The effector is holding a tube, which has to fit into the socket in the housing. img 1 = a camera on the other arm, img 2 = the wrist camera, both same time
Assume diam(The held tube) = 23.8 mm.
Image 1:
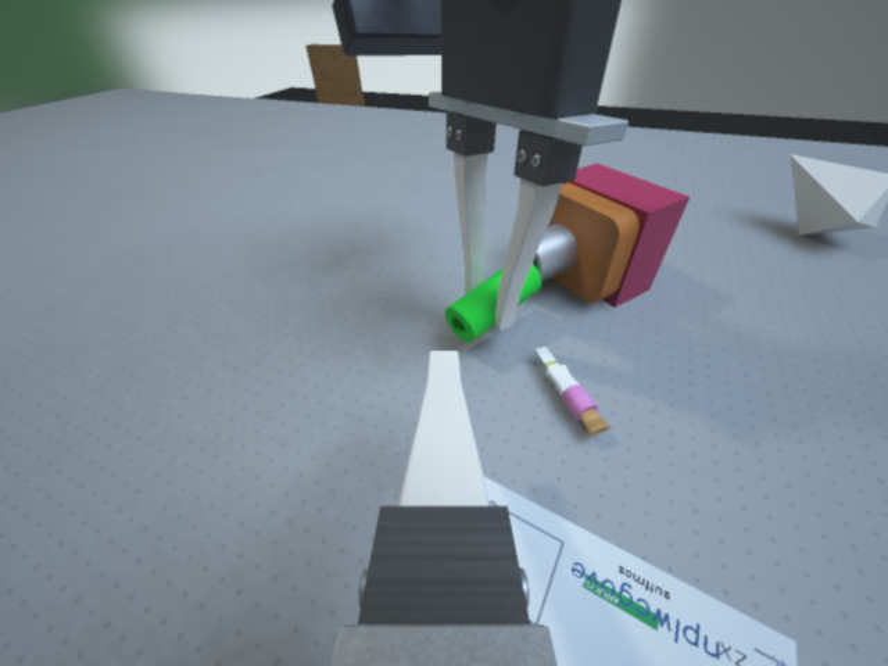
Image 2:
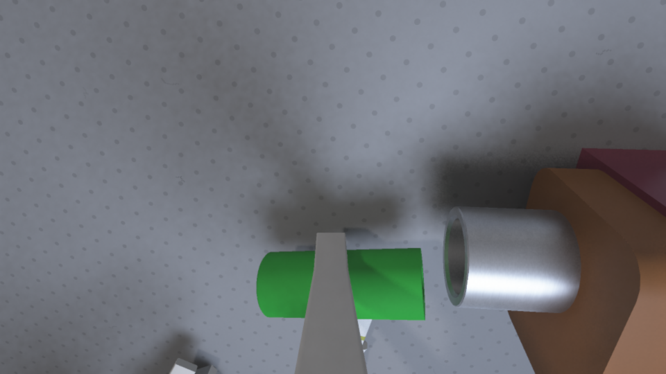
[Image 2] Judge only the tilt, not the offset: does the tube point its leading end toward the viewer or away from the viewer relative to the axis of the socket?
toward
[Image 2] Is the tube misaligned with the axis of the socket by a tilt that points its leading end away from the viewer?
no
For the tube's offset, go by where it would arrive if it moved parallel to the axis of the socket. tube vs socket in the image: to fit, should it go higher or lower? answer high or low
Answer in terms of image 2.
high
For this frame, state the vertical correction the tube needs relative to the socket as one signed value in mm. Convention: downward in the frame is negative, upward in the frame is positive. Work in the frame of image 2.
+9 mm
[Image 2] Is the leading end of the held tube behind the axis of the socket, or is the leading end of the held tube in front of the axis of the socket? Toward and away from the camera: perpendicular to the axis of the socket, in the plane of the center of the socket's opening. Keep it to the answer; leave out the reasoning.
behind
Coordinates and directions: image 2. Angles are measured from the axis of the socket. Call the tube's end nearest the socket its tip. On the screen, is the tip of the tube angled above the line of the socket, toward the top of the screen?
Yes
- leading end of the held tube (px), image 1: (525, 275)
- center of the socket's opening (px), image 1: (523, 262)
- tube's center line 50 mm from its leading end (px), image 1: (466, 319)
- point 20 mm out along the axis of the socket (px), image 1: (498, 272)
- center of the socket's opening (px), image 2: (453, 255)
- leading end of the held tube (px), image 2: (422, 283)
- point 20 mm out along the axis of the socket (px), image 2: (391, 252)
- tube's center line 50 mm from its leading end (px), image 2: (284, 283)
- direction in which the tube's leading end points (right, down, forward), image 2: [0.97, -0.07, -0.25]
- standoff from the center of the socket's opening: 9 mm
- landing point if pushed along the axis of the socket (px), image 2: (448, 284)
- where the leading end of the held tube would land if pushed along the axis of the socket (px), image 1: (536, 271)
